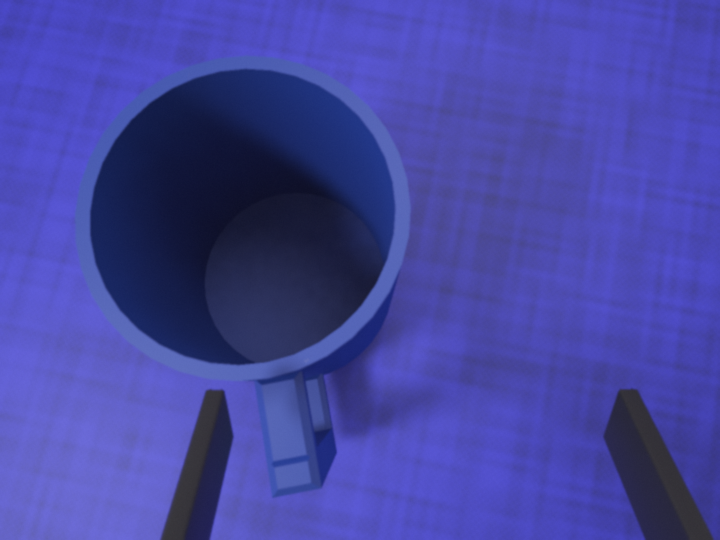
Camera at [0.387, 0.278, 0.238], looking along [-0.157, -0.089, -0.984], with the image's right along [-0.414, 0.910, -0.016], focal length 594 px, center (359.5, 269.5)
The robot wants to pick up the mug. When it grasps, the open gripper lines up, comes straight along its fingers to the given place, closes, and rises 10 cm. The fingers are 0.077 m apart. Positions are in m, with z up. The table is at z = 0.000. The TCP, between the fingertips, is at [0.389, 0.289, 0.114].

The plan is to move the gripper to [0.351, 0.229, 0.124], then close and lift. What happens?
The fingers miss it, and close on air.

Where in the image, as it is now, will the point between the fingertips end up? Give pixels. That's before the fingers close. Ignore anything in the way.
[227, 117]

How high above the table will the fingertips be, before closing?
0.124 m
